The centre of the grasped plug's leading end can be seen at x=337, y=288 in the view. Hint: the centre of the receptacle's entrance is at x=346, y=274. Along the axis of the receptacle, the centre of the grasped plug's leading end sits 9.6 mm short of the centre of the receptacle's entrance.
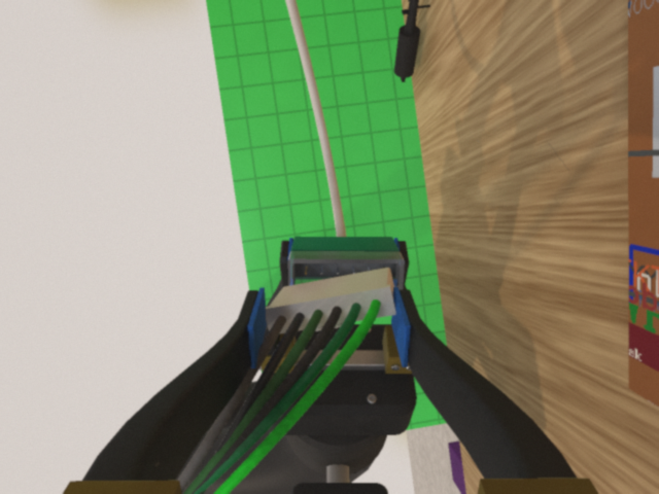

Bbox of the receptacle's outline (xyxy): [292, 263, 400, 286]
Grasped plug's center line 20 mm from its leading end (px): x=328, y=311
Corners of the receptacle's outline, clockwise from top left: x=292, y=263, x=400, y=263, x=398, y=286, x=292, y=286
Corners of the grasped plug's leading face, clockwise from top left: x=282, y=286, x=389, y=266, x=395, y=289, x=288, y=308
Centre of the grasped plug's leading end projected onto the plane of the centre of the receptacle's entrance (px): x=337, y=278
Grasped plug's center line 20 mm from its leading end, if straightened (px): x=338, y=313

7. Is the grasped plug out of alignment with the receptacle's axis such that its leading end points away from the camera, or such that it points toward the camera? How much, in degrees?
Away, 3 deg

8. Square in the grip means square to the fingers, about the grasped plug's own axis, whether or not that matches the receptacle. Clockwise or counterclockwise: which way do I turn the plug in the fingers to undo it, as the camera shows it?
clockwise

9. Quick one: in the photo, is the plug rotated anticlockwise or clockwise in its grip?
It's rotated anticlockwise in its grip.

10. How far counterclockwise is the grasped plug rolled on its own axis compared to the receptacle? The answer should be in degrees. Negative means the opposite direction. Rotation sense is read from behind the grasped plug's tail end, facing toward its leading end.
15

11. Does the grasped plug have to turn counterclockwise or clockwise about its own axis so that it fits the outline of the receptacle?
Clockwise

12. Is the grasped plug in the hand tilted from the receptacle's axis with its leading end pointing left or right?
Right

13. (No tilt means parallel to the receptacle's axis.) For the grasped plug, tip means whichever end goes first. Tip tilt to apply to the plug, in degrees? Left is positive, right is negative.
+9°

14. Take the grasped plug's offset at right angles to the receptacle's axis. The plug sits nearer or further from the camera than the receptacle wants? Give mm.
Further, 1.1 mm.

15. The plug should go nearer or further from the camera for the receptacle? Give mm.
Nearer, 1.1 mm.

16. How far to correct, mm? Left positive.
-3.4 mm

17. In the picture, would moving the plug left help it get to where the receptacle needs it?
No
